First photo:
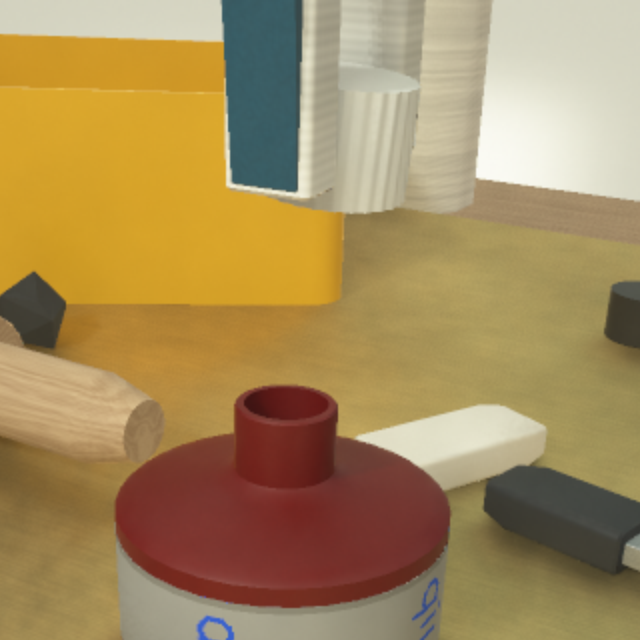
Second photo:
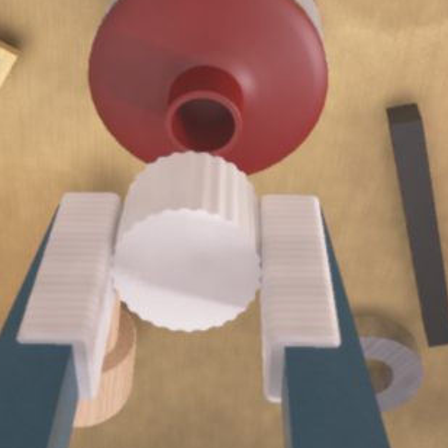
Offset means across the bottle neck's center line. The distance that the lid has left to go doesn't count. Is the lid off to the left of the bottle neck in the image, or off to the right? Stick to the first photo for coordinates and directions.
It's off to the right.
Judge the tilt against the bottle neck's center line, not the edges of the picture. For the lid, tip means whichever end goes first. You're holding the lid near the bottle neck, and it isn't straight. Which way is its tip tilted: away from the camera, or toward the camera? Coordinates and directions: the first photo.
away
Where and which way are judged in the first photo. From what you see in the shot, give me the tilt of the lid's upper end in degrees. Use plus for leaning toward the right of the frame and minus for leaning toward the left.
4°
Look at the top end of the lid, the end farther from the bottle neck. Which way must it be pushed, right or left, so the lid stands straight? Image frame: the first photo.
Left
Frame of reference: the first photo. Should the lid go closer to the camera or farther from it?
Farther
